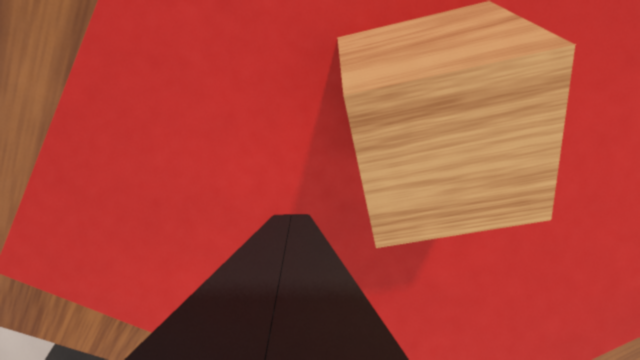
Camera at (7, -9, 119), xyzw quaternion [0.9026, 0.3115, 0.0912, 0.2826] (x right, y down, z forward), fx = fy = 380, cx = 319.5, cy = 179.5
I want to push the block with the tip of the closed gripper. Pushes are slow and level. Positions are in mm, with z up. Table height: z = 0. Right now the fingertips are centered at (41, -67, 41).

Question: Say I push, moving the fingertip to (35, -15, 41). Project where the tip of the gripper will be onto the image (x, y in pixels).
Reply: (418, 50)

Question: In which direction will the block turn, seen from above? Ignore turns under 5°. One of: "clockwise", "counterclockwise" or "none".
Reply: clockwise

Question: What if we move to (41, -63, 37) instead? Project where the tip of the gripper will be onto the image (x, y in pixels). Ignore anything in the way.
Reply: (302, 201)
